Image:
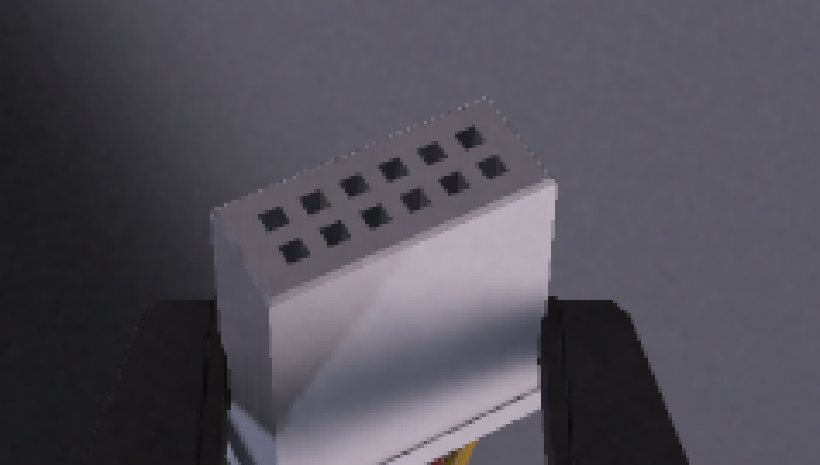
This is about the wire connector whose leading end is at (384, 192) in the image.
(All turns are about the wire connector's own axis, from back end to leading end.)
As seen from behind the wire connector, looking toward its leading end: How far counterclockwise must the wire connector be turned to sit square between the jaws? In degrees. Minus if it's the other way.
29
